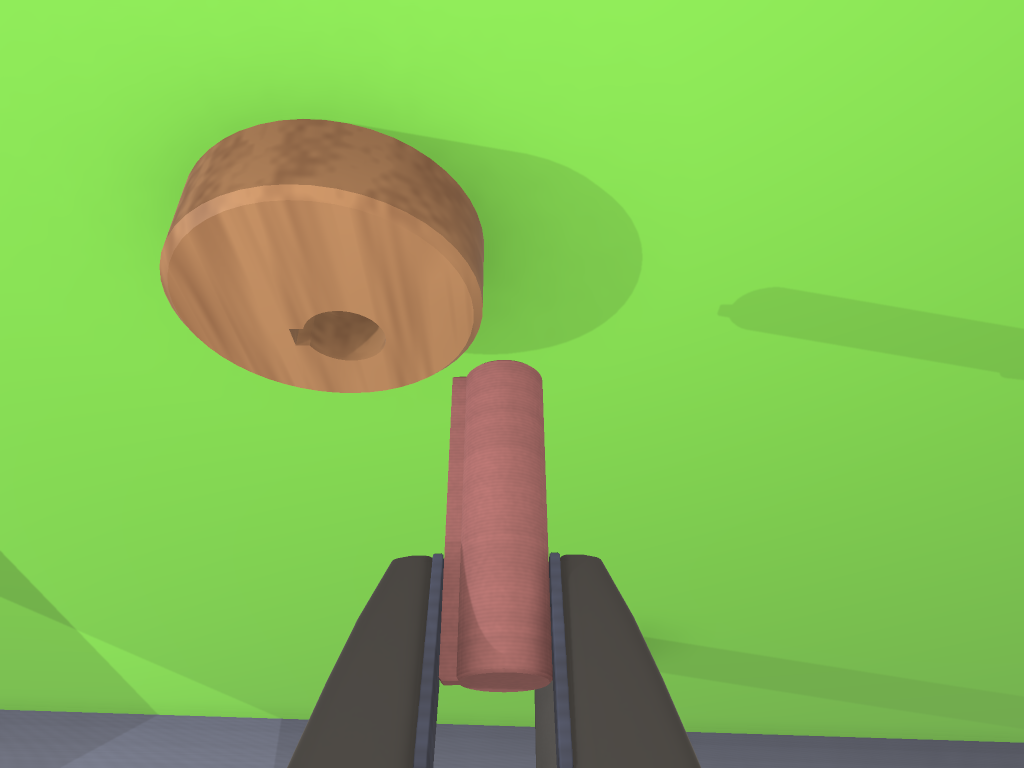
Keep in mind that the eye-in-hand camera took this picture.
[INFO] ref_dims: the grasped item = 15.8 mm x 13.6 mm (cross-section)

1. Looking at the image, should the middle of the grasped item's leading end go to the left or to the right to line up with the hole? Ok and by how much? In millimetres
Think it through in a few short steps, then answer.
Tip at (504, 380), hole at (344, 336)
Gap along the axis ≈ 10.5 mm
Pushed straight in, it lands at (504, 333)
Its miss has a component of 158.6 px to the right
Scale that way ≈ 5.42 px/mm
Offset = 158.6 / 5.42 = 29.3 mm
Answer: Left, 29.3 mm

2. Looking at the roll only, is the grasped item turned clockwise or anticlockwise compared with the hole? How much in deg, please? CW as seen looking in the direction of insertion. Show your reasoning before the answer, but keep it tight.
Across its tip, its midline runs from (462, 380) to (546, 380)
Matched to the hole, that would run from (462, 380) to (546, 380)
So it's rolled about 0°
Answer: 0°

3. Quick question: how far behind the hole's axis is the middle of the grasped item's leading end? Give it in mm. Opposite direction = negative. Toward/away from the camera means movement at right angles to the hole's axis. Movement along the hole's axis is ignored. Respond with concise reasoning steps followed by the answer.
Tip at (504, 380), hole at (344, 336)
Gap along the axis ≈ 10.5 mm
Pushed straight in, it lands at (504, 333)
Its miss has a component of 16.4 px toward the viewer
Scale that way ≈ 3.26 px/mm
Offset = 16.4 / 3.26 = 5.0 mm
Answer: -5.0
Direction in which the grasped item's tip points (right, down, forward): [0.00, -0.83, 0.56]
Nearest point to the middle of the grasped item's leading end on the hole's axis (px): (337, 383)
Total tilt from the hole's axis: 0°
